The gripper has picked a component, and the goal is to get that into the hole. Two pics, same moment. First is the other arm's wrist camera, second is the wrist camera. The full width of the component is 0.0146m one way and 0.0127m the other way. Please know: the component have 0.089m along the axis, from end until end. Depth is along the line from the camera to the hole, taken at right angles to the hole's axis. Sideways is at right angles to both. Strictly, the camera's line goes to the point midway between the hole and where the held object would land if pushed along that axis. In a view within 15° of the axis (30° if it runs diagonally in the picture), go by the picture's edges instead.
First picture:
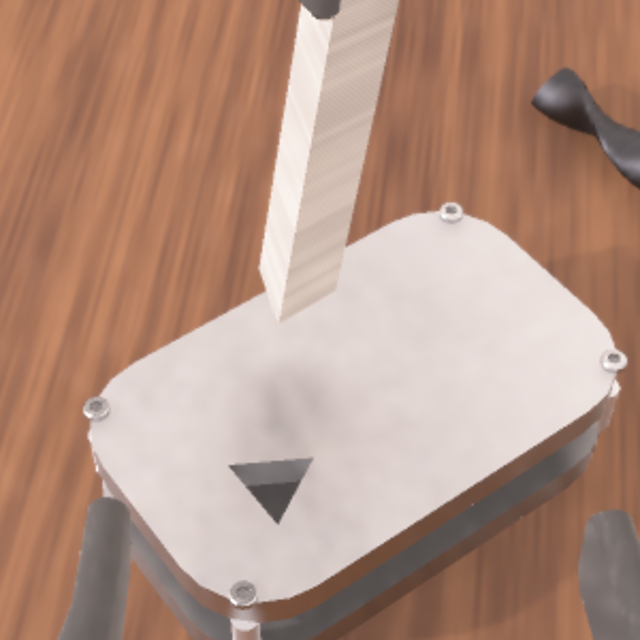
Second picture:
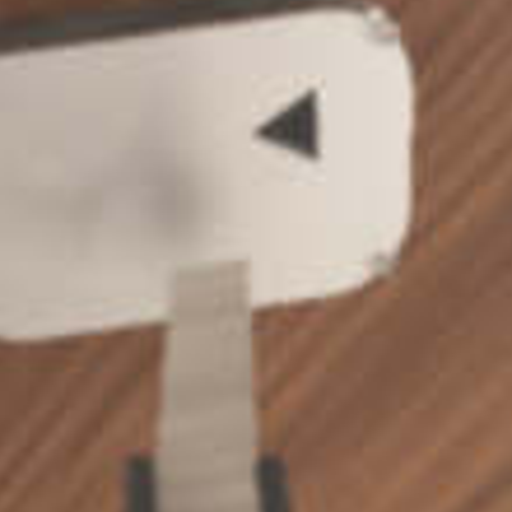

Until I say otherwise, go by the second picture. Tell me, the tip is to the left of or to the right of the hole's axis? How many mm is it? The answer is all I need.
Left, 26.9 mm
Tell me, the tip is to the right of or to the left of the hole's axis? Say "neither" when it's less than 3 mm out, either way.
Left
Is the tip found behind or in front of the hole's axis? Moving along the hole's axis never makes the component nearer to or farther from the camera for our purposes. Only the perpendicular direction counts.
Behind
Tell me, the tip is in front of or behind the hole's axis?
Behind
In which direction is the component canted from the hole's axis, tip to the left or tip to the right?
Right
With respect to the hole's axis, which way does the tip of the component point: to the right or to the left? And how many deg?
Right, 9°
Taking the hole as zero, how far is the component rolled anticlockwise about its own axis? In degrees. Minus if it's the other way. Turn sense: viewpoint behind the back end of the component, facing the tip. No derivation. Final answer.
-22
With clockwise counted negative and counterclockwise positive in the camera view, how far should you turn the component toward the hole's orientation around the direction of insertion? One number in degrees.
+22°
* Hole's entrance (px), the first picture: (273, 482)
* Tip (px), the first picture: (290, 295)
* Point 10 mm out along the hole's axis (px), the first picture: (272, 450)
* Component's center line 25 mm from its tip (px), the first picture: (310, 188)
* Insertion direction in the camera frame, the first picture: [0.01, 0.59, 0.80]
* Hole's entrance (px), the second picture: (295, 127)
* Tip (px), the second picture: (214, 283)
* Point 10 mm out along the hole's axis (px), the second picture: (307, 146)
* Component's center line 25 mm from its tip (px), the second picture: (213, 352)
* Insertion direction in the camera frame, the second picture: [-0.12, -0.52, 0.85]
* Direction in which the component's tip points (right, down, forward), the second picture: [0.06, -0.54, 0.84]
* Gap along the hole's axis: 15.9 mm
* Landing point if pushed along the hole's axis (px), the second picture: (200, 248)
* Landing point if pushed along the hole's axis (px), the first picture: (291, 350)
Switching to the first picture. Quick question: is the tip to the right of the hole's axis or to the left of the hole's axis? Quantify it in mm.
Right, 3.9 mm
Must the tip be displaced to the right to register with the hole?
No
